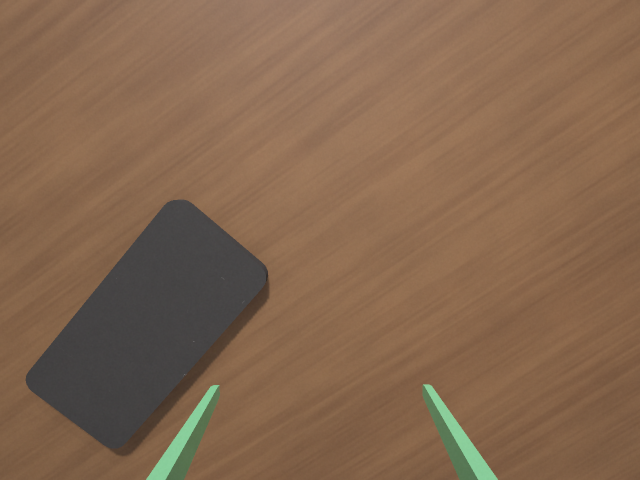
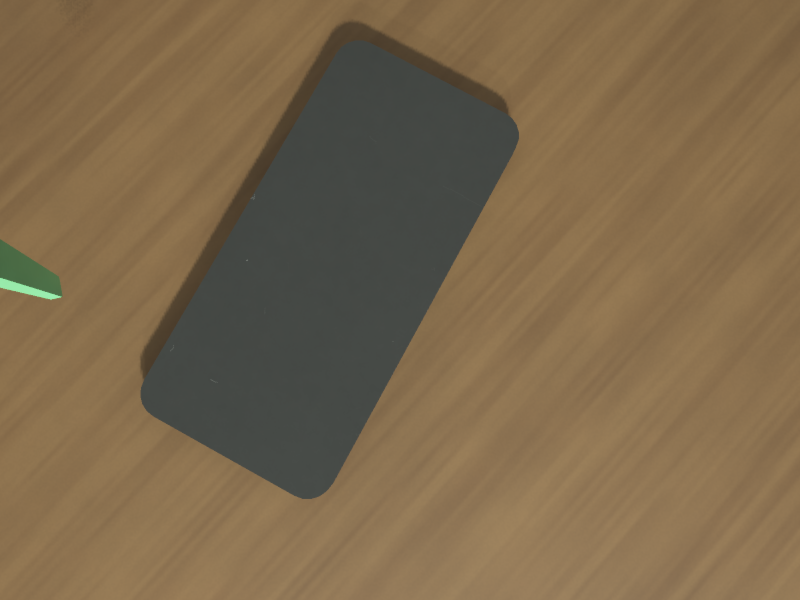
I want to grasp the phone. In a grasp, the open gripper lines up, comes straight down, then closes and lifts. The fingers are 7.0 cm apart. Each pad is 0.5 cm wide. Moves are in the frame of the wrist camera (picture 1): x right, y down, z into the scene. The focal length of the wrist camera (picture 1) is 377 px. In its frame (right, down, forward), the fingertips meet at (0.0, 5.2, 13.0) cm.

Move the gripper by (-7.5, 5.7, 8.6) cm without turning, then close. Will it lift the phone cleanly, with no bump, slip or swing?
No

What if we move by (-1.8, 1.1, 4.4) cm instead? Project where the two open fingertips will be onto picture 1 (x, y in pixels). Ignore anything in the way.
(206, 377) and (358, 376)

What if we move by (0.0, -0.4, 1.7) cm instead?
(231, 361) and (410, 361)

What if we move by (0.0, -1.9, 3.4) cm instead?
(240, 314) and (401, 313)

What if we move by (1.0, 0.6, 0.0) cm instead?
(248, 407) and (451, 406)

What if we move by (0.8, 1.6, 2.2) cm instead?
(254, 407) and (427, 407)

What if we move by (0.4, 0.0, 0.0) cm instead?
(232, 390) and (435, 389)

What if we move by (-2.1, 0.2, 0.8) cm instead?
(168, 386) and (359, 385)

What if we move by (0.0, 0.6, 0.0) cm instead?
(219, 409) and (422, 408)
